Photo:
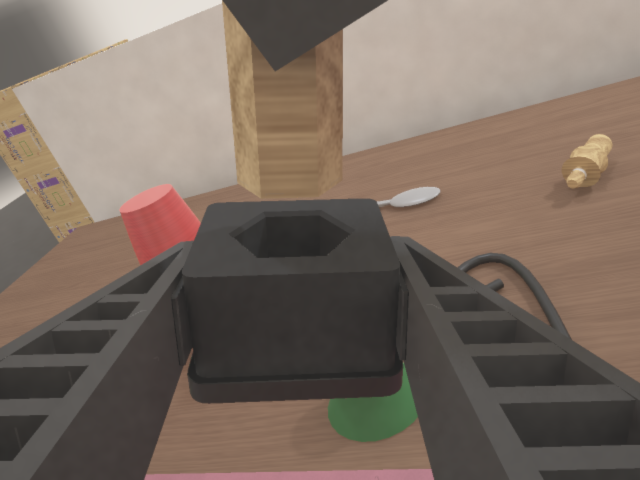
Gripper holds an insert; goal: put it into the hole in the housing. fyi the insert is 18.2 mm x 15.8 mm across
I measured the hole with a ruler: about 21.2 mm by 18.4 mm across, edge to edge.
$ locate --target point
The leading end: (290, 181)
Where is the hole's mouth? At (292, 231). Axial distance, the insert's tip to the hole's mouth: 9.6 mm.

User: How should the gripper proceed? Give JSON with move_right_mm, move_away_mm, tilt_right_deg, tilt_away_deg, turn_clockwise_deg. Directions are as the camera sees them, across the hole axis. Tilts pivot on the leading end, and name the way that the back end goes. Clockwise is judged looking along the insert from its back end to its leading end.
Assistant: {"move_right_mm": 0.0, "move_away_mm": 0.0, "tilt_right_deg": 0, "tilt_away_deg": 0, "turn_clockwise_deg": 0}
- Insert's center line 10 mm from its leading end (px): (287, 124)
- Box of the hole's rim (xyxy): [236, 211, 347, 255]
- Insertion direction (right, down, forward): [0.01, 0.90, 0.43]
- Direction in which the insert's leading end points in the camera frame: [0.01, 0.90, 0.43]
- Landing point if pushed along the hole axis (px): (292, 231)
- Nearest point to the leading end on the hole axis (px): (290, 181)
